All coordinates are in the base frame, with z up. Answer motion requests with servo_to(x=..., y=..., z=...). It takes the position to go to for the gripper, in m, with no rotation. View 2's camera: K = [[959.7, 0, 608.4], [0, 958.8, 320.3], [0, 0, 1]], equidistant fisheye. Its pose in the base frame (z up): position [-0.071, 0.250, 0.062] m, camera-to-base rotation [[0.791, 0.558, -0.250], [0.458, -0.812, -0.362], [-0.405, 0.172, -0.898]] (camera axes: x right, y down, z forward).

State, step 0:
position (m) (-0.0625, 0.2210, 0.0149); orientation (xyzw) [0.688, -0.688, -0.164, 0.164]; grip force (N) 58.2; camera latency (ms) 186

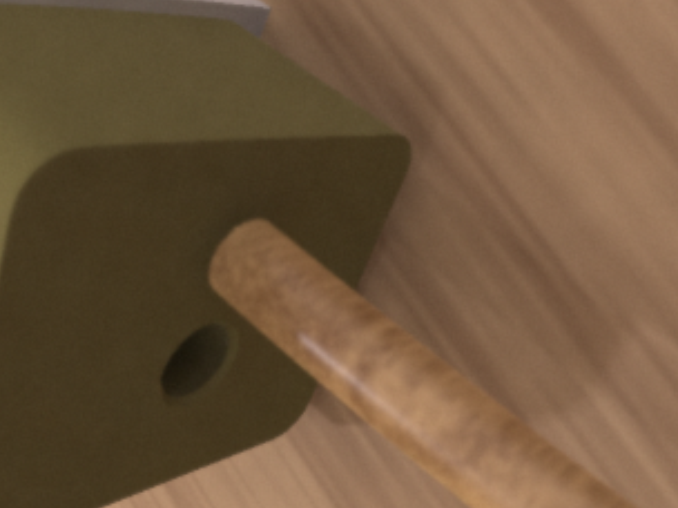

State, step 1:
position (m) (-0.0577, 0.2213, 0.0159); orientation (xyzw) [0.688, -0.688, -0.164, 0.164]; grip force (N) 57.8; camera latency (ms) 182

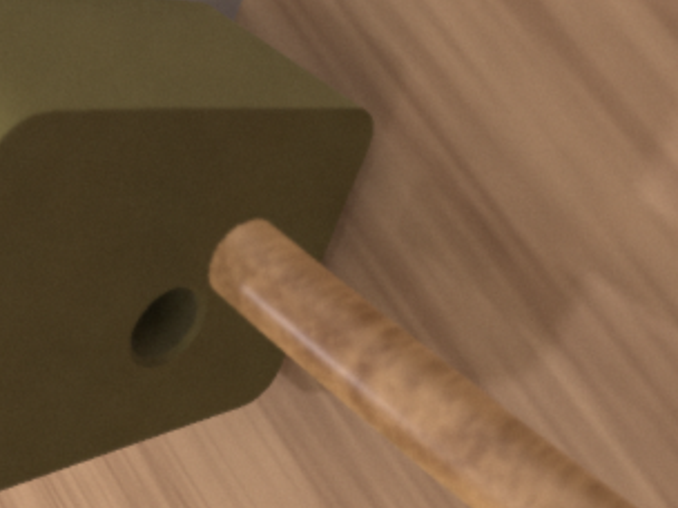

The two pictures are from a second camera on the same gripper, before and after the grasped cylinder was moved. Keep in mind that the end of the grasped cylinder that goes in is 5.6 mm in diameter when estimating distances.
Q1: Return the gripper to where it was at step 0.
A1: servo_to(x=-0.0625, y=0.2210, z=0.0149)
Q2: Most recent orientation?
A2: [0.688, -0.688, -0.164, 0.164]
